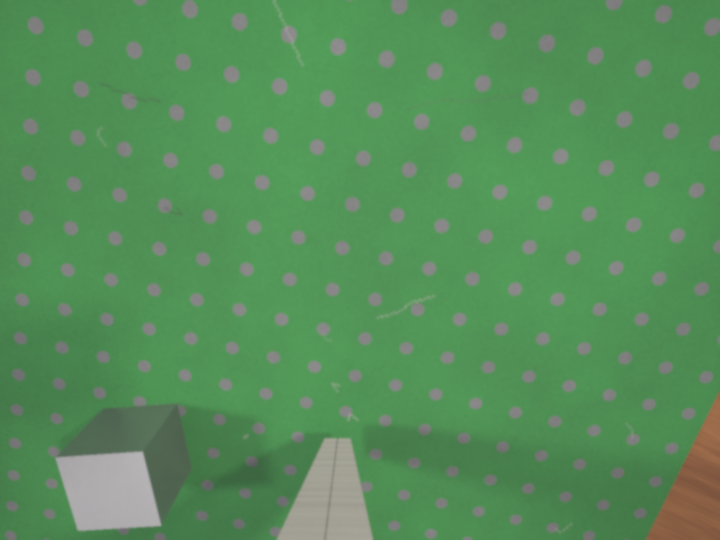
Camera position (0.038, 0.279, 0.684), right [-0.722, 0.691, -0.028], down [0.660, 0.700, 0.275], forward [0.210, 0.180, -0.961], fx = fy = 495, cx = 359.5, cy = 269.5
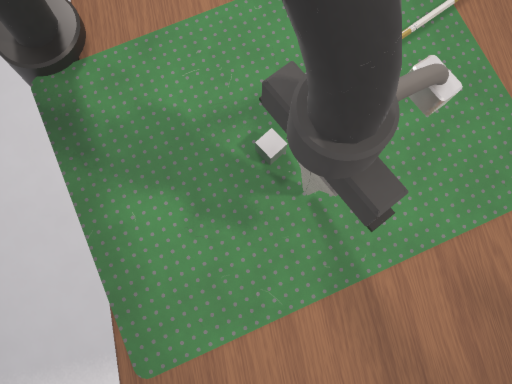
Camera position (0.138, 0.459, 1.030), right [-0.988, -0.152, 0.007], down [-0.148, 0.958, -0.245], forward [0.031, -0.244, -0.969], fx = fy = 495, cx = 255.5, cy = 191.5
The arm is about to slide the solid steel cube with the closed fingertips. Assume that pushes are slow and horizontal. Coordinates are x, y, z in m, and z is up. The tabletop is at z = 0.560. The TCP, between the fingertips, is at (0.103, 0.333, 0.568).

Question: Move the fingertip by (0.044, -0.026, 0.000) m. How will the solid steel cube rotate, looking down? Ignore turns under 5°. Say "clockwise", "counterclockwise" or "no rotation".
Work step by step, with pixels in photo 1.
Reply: The push goes from (338, 451) to (162, 485).
In photo 1, it goes mostly left.
The center of mass is at (130, 463). Projected to the push's height, it's at (134, 457).
The push's line passes below the center of mass.
Pushing left, below the center of mass, turns it clockwise.
Answer: clockwise
